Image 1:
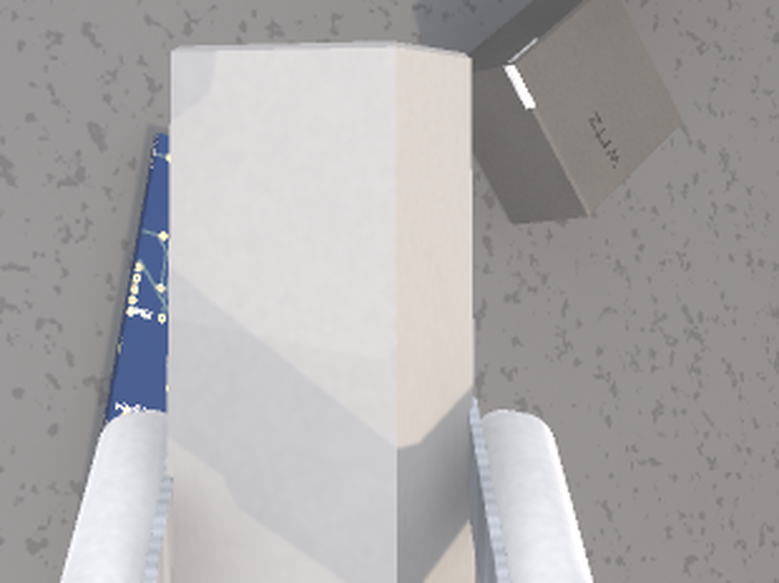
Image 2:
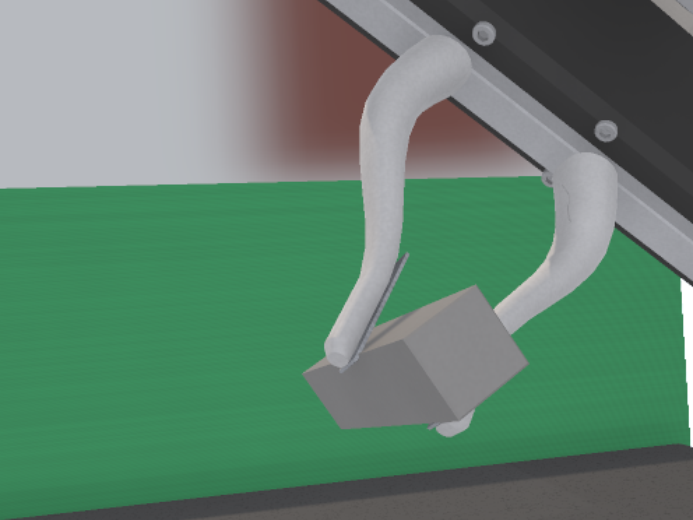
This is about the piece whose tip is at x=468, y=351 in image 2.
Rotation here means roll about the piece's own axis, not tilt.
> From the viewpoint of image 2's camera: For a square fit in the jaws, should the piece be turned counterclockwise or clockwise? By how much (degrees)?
Counterclockwise, 23 degrees
